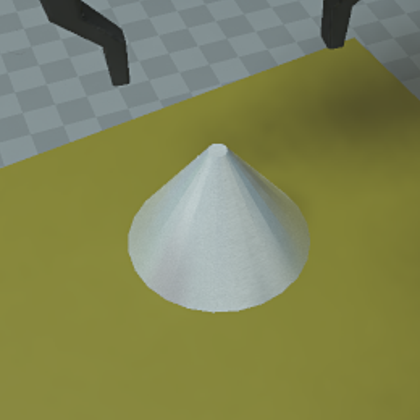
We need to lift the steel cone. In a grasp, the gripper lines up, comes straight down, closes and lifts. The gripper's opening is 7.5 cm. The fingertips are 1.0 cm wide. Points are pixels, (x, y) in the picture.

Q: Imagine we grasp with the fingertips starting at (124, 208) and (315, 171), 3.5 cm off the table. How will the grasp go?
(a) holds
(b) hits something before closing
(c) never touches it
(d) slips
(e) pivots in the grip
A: d
